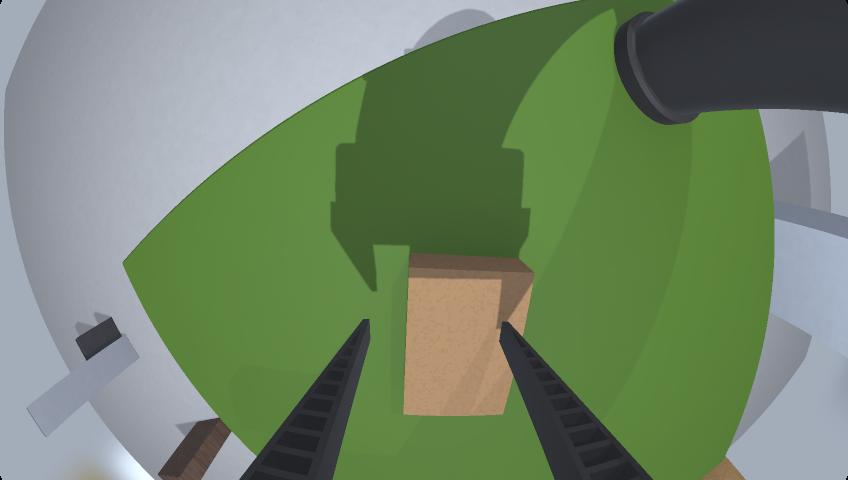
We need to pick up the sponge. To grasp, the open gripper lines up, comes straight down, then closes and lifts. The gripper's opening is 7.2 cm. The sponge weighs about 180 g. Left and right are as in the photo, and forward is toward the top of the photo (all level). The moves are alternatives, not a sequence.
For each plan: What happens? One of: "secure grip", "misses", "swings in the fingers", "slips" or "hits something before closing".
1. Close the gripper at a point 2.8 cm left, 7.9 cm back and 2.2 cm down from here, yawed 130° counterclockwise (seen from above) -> misses
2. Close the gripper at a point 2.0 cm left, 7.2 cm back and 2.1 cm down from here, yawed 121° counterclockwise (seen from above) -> slips
